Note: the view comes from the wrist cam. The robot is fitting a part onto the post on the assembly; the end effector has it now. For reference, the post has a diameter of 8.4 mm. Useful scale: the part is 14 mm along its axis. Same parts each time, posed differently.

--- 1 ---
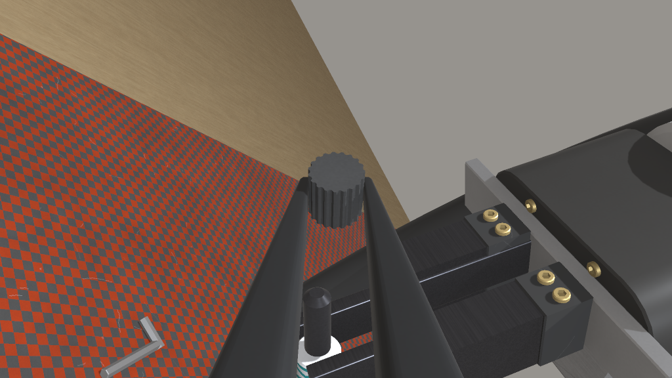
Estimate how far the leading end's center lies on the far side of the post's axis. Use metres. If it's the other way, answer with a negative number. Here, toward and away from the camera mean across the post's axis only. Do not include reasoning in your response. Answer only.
0.0013

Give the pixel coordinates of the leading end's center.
[335, 208]

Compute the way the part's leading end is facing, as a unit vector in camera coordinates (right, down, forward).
[-0.02, 0.69, 0.72]

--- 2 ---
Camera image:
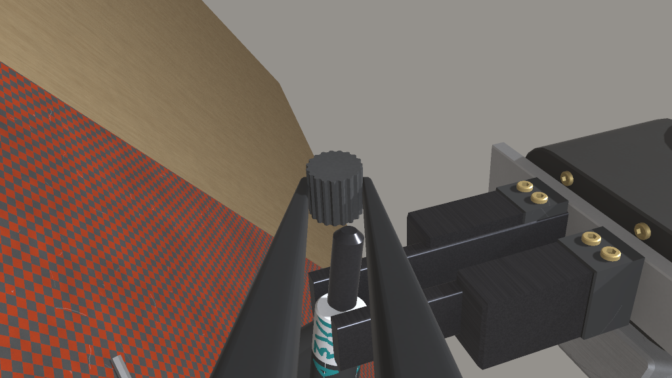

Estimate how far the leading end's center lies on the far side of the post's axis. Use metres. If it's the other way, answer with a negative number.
0.0007

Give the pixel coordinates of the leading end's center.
[336, 209]

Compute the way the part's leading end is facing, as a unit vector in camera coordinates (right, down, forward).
[0.04, 0.81, 0.59]

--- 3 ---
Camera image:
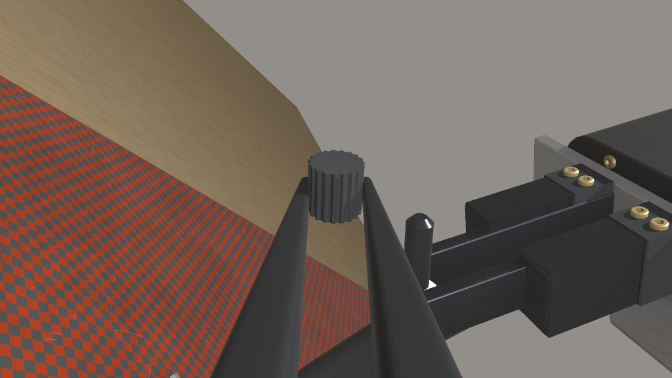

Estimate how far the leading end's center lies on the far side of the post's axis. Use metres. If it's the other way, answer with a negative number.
-0.0198

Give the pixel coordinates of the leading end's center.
[334, 209]

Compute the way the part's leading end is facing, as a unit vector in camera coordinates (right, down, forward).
[-0.04, 0.88, 0.48]

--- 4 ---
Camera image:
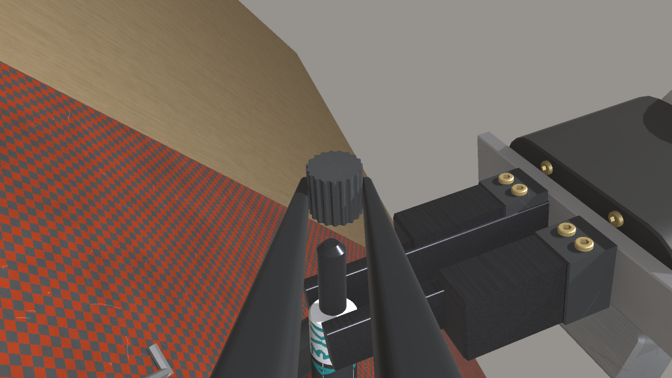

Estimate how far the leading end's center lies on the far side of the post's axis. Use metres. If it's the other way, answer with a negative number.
-0.0059

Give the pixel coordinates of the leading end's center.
[336, 209]

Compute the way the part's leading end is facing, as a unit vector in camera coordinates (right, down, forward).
[0.04, 0.80, 0.59]

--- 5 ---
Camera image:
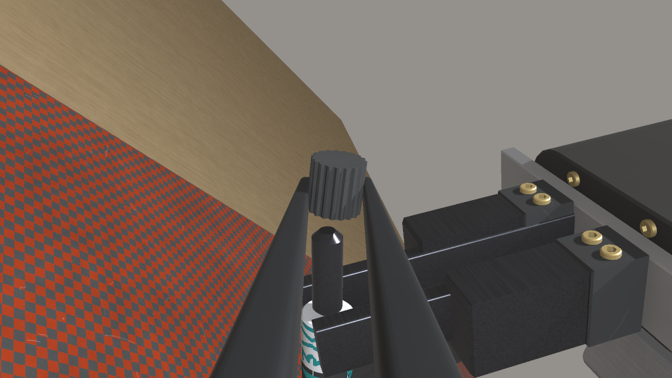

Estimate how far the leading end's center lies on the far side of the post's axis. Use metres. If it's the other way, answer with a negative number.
0.0018

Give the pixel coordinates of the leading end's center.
[333, 209]

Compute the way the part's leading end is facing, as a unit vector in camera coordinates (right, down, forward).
[-0.11, 0.92, 0.37]

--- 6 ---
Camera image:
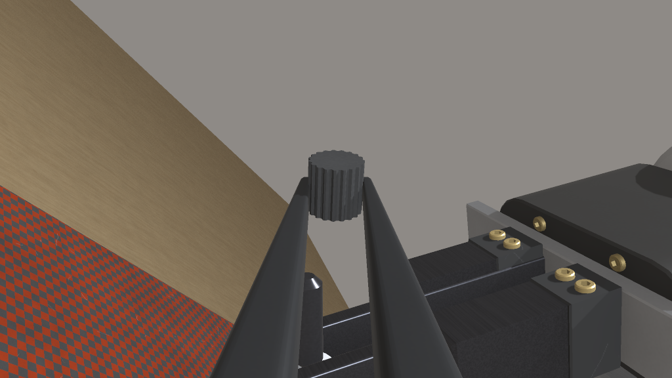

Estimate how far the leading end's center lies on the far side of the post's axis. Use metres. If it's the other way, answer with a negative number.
0.0064

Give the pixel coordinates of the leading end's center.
[334, 209]

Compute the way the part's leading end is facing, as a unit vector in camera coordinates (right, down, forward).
[-0.04, 0.91, 0.41]

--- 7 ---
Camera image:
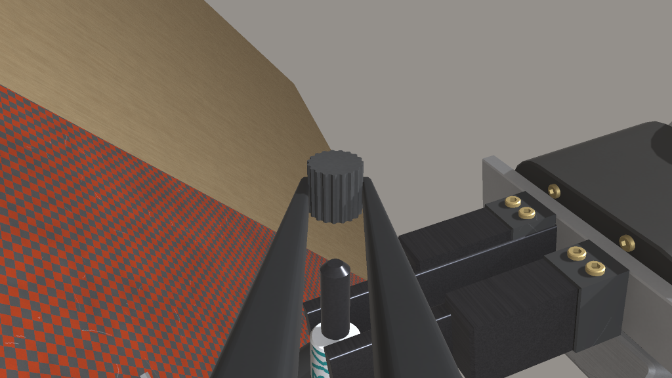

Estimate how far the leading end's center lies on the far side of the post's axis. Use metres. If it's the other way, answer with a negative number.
0.0000

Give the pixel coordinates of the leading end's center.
[335, 209]

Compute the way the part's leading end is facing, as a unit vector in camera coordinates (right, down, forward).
[0.00, 0.87, 0.49]

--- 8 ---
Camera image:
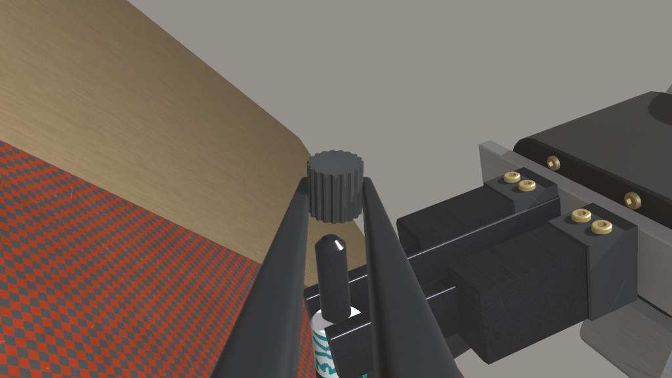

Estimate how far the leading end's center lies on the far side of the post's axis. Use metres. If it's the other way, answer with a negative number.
0.0010

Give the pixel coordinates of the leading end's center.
[335, 209]

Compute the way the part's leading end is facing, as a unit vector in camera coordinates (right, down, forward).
[0.00, 0.87, 0.49]
